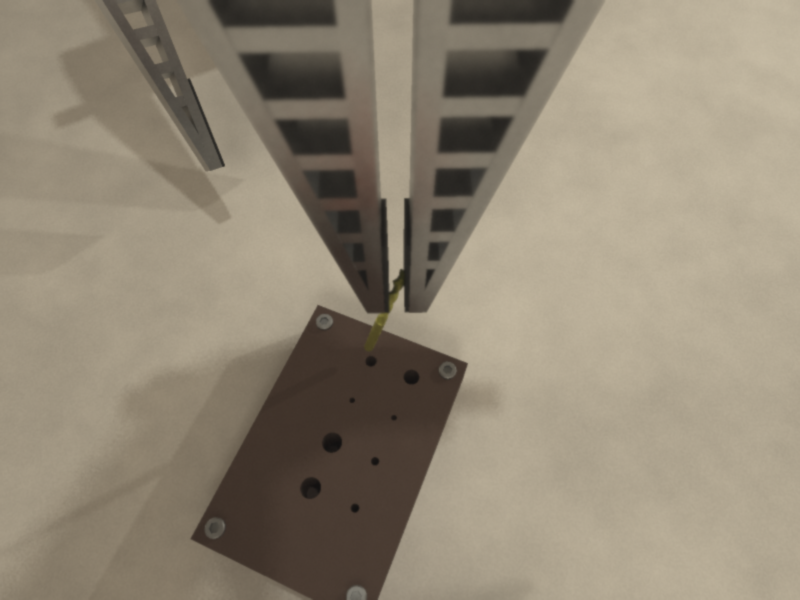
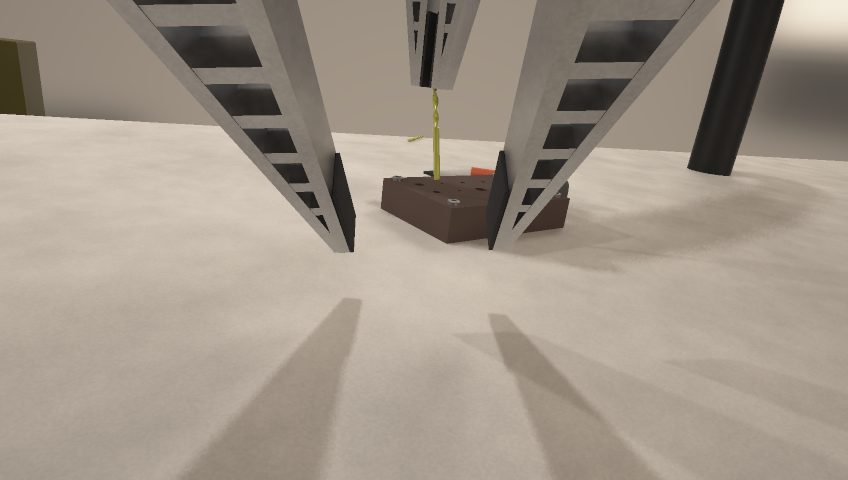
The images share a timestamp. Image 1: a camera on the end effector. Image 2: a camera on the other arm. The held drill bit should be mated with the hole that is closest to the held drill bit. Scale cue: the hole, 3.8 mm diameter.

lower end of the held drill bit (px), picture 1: (368, 347)
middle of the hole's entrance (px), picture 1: (370, 360)
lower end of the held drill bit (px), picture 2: (437, 180)
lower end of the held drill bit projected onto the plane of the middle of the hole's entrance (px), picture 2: (435, 192)
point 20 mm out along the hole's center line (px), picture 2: (442, 151)
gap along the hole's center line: 6.3 mm

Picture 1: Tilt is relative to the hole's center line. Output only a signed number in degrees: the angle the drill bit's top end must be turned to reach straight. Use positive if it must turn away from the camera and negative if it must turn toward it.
5
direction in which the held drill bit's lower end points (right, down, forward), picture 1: [-0.20, 0.40, 0.90]

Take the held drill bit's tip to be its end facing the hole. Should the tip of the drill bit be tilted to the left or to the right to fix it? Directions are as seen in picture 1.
The tip should be tilted to the right.

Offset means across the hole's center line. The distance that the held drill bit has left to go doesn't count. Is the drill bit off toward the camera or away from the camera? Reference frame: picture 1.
away from the camera

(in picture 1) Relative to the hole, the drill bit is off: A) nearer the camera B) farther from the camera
B
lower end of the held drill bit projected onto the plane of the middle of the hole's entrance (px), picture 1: (369, 354)
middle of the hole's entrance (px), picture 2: (437, 191)
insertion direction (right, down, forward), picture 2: [-0.12, 0.94, 0.32]
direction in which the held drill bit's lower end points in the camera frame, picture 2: [0.03, 0.98, 0.19]

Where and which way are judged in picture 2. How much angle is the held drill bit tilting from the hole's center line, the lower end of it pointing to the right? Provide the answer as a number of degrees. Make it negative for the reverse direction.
9

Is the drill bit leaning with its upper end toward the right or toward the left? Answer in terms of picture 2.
Its upper end is leaning toward the left.

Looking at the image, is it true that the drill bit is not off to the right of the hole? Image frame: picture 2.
Yes

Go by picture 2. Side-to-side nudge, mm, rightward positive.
0.7 mm
